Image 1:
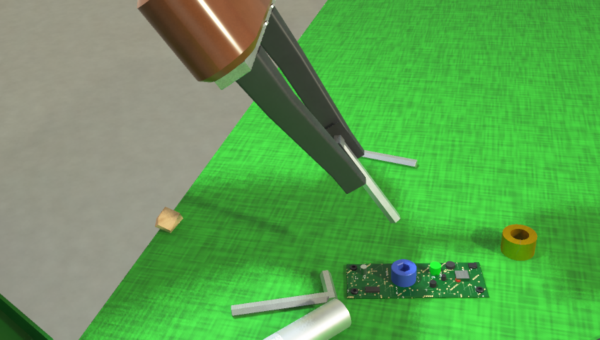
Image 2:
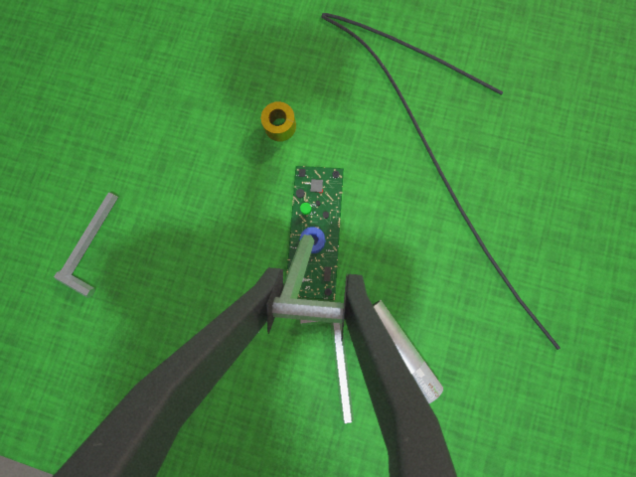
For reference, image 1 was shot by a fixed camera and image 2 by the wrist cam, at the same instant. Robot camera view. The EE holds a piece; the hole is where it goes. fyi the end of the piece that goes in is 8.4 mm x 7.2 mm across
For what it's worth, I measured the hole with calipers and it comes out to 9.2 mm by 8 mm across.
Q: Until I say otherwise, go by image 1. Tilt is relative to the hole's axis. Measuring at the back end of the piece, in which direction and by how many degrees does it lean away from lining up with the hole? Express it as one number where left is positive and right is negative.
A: +32.2°
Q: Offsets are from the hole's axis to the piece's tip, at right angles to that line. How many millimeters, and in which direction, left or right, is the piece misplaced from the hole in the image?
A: 6.6 mm, left
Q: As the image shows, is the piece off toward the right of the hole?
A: No
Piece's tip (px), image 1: [395, 219]
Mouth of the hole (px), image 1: [403, 267]
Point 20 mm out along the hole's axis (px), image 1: [404, 245]
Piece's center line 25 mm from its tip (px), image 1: [376, 193]
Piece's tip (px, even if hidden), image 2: [307, 240]
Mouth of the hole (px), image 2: [312, 239]
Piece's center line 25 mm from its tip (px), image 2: [301, 259]
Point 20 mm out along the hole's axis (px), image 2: [310, 235]
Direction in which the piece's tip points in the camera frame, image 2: [0.11, -0.40, 0.91]
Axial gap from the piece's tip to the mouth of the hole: 42.3 mm
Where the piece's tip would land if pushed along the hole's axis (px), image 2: [311, 248]
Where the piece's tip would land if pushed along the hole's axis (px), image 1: [394, 267]
